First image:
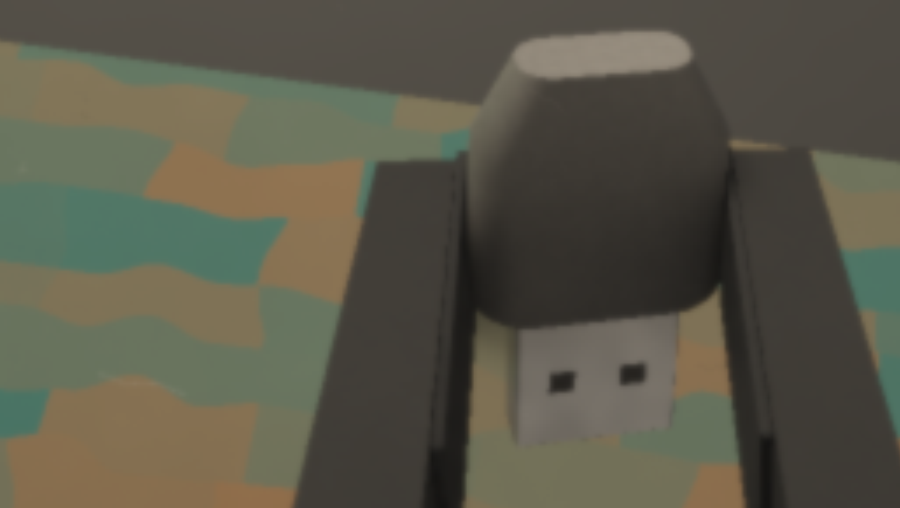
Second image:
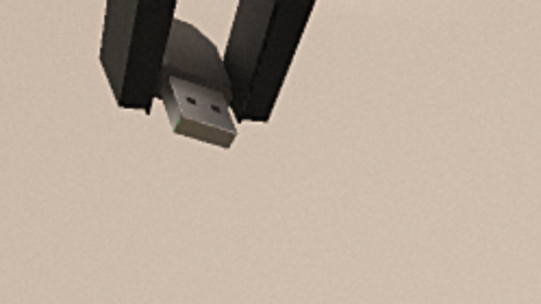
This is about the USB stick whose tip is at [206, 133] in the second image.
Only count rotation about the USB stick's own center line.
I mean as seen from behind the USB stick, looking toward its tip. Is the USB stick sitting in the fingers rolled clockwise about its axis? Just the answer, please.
no
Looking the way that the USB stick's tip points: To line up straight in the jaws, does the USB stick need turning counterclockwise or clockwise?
clockwise
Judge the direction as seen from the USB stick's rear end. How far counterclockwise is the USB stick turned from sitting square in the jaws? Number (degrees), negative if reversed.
11
